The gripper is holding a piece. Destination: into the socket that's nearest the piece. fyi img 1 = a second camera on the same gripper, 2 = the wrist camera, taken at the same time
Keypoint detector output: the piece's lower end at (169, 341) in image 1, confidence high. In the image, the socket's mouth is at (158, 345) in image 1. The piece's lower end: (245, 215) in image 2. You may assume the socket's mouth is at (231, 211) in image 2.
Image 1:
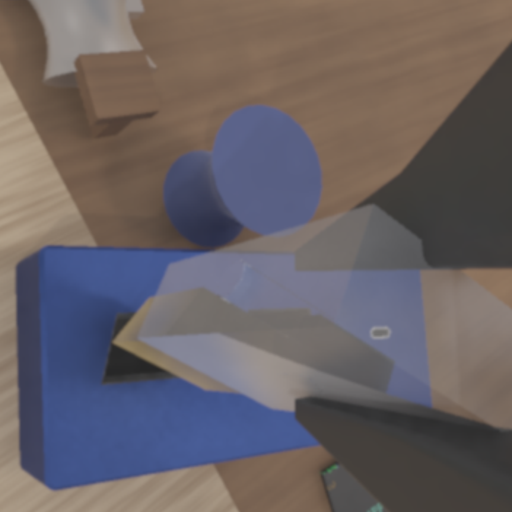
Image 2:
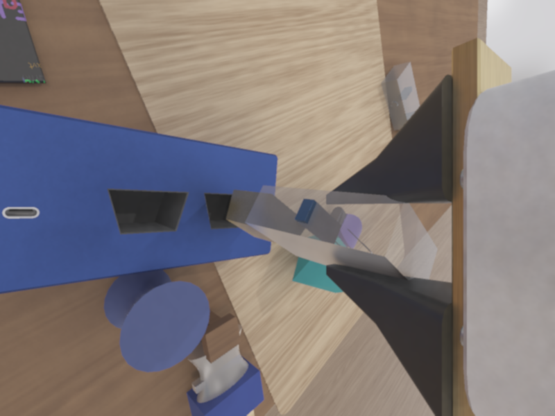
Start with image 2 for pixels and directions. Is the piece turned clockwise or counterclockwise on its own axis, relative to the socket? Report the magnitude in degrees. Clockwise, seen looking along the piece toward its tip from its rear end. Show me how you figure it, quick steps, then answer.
Across its tip, its midline runs from (239, 227) to (251, 204)
Matched to the socket, that would run from (244, 228) to (246, 202)
So it's rolled about 28° clockwise
Answer: clockwise, 28°

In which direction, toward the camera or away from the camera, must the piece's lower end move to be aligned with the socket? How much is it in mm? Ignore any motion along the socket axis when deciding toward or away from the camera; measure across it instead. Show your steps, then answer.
Image 2: tip at (245, 215), socket at (231, 211)
Image 1: tip at (169, 341), socket at (158, 345)
Let g be the gap along the axis, d the offset away from image 2's camera, and s the offset downward in image 2
s ≈ 0.8 mm
In image 2 it looks 8.1 mm out along the axis: 0.58 g + 0.82 d = 8.1
In image 1 it looks 2.9 mm out along the axis: 0.43 g - 0.89 d + 0.14 s = 2.9
Solving: g = 10.9 mm, d = 2.1 mm
Answer: toward, 2.1 mm
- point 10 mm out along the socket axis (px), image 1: (174, 345)
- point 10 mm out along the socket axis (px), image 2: (241, 213)
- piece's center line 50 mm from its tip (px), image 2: (317, 230)
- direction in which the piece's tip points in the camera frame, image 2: [-0.69, -0.11, 0.72]
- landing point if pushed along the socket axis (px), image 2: (234, 213)
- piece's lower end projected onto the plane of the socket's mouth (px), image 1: (152, 341)
